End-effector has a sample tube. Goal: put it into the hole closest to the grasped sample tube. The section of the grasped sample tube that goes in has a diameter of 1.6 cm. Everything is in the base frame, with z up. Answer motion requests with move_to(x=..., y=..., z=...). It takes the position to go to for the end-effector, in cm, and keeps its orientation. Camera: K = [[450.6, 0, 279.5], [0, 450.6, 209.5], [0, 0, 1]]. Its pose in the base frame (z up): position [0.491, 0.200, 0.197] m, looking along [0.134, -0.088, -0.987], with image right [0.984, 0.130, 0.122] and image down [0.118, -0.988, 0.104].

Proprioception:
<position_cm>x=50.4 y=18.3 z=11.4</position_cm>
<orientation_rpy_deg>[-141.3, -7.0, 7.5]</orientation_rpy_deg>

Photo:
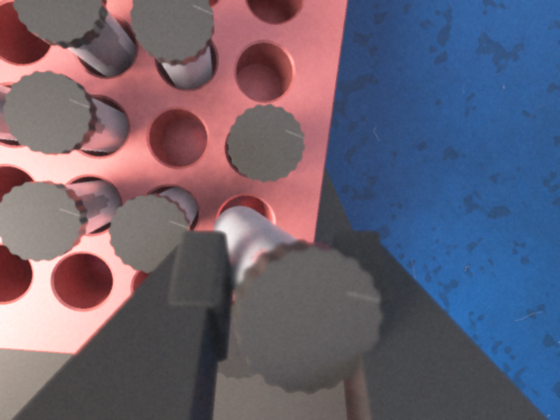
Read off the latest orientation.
[-141.3, -7.0, 7.5]
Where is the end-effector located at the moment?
x=50.4 y=18.3 z=11.4
